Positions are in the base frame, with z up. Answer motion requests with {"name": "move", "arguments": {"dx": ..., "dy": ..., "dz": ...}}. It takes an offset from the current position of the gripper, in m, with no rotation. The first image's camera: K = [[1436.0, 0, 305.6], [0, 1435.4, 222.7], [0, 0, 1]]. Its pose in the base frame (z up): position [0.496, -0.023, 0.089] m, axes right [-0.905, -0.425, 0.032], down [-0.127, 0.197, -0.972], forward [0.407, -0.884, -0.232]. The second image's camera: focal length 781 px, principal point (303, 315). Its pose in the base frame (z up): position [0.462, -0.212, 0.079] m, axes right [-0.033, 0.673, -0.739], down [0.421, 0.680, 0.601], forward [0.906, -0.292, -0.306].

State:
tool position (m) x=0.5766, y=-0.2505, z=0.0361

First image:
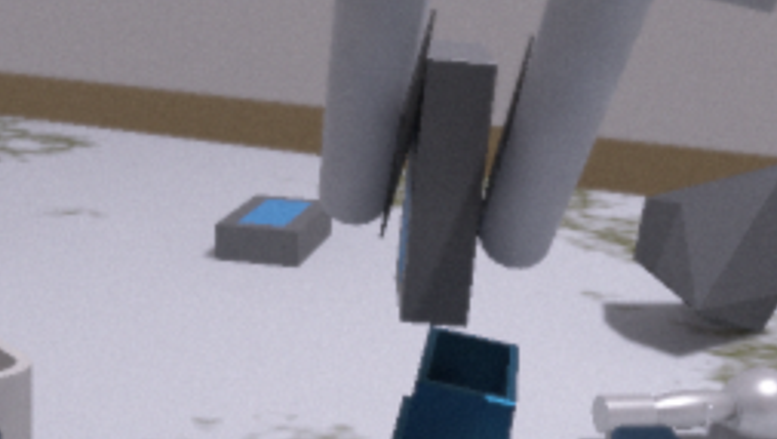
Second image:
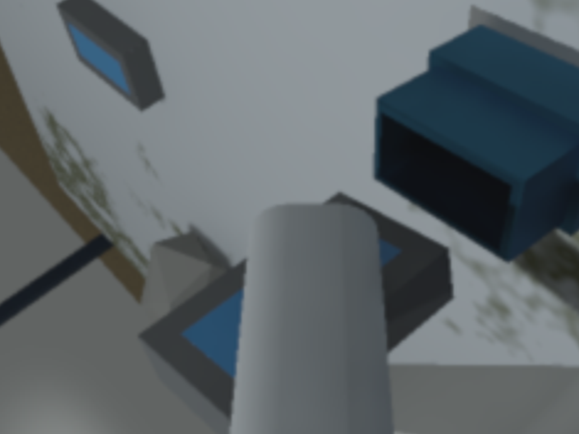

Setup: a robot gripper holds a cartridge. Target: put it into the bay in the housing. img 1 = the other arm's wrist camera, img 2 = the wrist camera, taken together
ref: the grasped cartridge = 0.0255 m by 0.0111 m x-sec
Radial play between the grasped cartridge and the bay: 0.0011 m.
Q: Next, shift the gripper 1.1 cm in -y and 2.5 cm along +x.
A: {"name": "move", "arguments": {"dx": 0.0250, "dy": -0.0110, "dz": 0.0000}}
